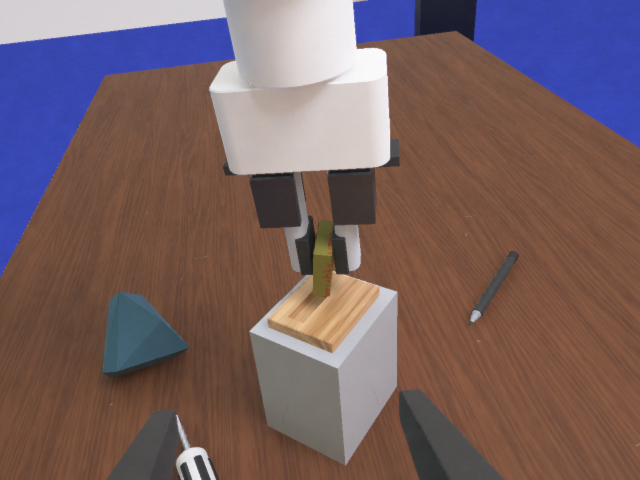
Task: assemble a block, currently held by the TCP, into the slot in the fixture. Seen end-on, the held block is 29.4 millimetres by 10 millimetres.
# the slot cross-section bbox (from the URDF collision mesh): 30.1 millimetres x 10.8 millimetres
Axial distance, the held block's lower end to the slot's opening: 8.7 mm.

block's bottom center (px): (323, 278)
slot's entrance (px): (309, 304)
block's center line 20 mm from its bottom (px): (324, 254)
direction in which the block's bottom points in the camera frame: [-0.01, 0.74, 0.67]
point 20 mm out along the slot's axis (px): (306, 278)
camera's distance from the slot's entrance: 33.3 cm
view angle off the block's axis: 44°
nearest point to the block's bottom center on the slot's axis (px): (308, 293)
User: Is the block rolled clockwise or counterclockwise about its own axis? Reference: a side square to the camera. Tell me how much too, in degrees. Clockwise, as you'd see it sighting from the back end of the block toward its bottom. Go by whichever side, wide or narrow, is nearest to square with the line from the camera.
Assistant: 4° clockwise
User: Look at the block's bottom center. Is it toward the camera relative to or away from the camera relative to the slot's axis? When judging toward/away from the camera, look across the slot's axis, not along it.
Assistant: away
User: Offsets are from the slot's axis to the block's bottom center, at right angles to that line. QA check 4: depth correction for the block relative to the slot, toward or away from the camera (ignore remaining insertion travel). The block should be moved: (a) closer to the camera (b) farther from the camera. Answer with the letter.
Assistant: a
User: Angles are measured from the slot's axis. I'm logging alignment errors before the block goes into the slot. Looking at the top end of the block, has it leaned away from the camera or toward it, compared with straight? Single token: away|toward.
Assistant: toward
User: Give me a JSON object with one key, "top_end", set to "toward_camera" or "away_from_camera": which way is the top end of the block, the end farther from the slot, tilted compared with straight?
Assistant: {"top_end": "toward_camera"}
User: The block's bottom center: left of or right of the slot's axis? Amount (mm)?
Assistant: 10 mm right
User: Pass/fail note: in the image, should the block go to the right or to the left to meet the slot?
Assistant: To the left
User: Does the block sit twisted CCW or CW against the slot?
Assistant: It sits twisted 26° CCW.
